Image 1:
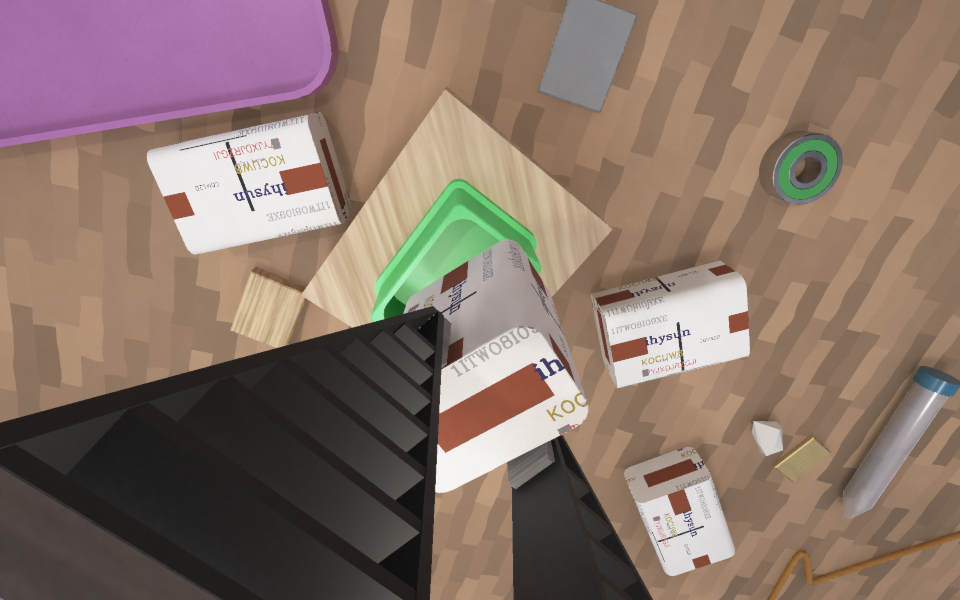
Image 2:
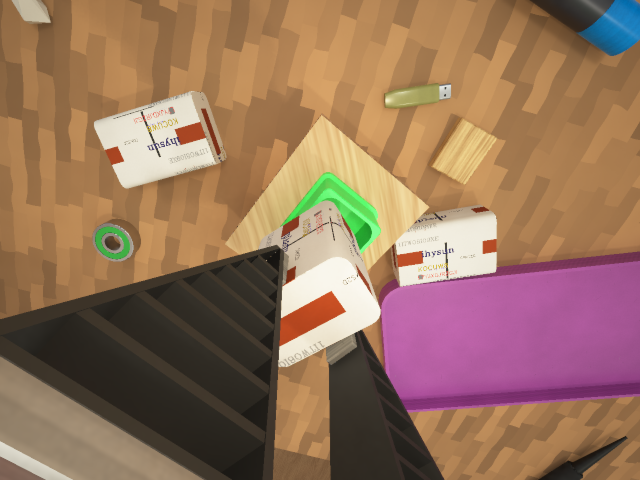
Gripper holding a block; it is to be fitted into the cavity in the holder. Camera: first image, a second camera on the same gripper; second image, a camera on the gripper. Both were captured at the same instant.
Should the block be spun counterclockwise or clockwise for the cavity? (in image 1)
Counterclockwise
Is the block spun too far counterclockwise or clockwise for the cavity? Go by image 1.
Clockwise
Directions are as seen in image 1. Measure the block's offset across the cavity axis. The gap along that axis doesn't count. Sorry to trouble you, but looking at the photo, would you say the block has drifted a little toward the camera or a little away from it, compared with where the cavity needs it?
away
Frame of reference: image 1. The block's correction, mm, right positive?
-7.1 mm
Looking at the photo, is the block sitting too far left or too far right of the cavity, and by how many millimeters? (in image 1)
Too far right, 7.1 mm
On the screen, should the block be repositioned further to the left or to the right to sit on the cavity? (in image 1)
It should be repositioned further to the left.
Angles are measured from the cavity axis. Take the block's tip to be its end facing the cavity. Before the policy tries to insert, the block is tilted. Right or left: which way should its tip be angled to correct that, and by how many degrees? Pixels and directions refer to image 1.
Left, 2.5 degrees
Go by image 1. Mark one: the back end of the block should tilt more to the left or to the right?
right
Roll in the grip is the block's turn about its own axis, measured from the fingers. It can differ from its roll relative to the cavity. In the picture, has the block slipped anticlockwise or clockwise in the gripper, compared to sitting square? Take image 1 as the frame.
clockwise
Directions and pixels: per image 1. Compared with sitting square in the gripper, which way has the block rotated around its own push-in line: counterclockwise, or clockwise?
It has rotated clockwise, by 10.7 degrees.
